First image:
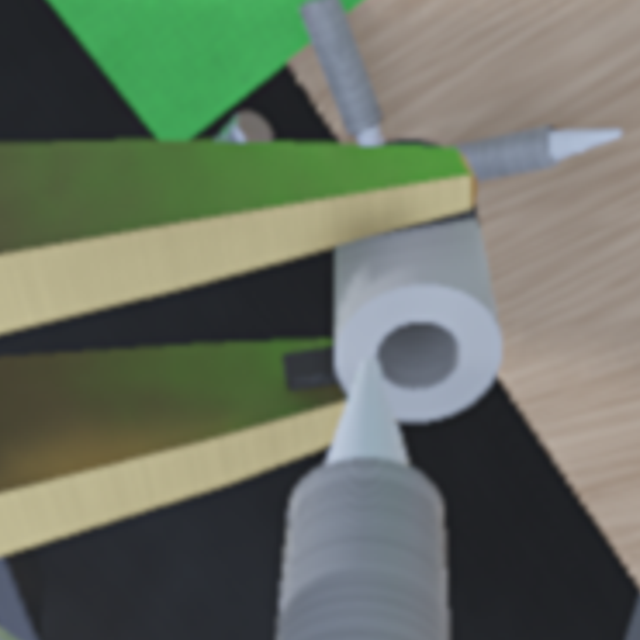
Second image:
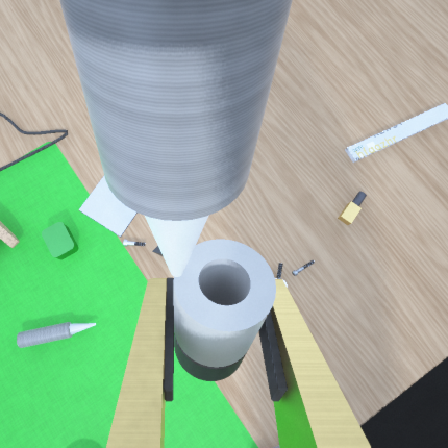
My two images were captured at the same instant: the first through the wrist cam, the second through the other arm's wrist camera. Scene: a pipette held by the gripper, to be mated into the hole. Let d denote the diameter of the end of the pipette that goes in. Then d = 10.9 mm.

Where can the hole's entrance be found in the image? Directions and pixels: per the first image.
(417, 356)

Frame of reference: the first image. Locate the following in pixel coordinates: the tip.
(369, 365)

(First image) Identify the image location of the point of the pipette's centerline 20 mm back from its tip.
(366, 475)

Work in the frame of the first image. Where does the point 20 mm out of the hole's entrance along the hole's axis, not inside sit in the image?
(427, 452)

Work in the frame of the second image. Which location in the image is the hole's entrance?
(224, 281)

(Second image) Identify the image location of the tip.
(176, 271)

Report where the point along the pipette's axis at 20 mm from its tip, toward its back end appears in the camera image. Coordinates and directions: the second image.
(176, 197)

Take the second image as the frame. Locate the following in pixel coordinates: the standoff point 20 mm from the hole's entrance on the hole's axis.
(238, 226)

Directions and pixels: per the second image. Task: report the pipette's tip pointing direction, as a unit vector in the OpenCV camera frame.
[0.00, 0.58, 0.81]

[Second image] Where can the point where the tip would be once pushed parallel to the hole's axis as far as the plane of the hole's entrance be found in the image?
(176, 308)

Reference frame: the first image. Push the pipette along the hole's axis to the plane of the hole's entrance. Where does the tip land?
(366, 294)

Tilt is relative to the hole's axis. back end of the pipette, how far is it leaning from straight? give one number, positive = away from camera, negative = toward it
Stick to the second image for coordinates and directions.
-2°

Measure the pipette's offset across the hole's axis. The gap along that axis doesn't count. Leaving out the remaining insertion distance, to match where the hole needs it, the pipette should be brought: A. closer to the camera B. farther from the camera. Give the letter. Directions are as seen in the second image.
B

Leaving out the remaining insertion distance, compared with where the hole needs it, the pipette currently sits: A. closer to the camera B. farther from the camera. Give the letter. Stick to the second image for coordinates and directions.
A

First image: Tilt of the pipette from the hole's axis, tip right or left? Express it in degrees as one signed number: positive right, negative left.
2

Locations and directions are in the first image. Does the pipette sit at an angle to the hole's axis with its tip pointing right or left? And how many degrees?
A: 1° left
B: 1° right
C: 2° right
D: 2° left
C
